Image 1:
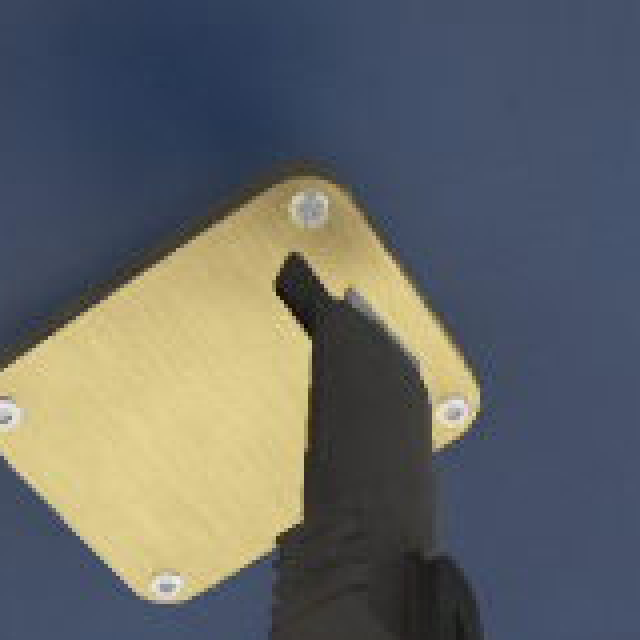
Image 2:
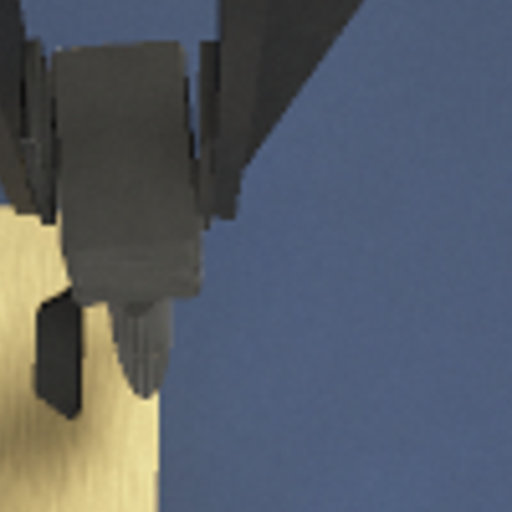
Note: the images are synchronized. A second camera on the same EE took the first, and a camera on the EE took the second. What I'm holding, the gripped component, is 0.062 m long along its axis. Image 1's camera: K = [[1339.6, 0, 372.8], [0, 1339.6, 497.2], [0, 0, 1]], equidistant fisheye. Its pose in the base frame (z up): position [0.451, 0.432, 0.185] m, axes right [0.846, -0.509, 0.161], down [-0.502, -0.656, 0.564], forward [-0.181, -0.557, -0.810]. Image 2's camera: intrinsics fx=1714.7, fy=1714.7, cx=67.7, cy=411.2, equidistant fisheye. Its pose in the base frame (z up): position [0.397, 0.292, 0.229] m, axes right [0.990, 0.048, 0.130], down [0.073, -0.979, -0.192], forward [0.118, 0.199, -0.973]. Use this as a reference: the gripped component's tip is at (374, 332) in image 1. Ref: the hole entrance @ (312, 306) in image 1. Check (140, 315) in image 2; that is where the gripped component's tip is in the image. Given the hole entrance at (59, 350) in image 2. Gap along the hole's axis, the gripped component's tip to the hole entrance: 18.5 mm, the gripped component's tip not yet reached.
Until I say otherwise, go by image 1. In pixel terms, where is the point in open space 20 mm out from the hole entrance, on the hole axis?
(330, 371)

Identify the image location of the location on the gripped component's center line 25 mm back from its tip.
(374, 448)

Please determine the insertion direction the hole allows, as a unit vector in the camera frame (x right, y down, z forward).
[-0.16, -0.56, 0.81]

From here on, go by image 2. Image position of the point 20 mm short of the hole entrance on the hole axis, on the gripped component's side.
(79, 313)

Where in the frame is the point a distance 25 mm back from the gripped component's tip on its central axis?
(135, 259)

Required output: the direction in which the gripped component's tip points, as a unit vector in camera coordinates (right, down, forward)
[0.07, 0.19, 0.98]

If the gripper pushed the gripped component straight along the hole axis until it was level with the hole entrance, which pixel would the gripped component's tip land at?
(117, 349)

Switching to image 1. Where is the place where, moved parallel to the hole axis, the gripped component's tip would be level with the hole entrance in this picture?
(353, 275)

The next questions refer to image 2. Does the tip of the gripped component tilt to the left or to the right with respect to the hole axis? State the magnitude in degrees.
11° right

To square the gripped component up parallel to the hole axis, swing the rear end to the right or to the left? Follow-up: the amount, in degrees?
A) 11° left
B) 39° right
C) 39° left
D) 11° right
D

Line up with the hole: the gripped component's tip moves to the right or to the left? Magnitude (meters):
0.0078 m left

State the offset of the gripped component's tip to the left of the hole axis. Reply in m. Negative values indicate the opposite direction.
-0.0078

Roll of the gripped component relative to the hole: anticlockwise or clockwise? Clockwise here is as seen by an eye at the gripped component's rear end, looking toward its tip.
Anticlockwise

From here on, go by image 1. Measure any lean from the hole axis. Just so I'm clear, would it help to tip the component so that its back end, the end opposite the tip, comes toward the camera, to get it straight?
Yes

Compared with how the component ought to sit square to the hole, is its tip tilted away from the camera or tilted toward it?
Toward it

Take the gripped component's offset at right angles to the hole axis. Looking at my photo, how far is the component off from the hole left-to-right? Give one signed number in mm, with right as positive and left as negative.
+7.3 mm
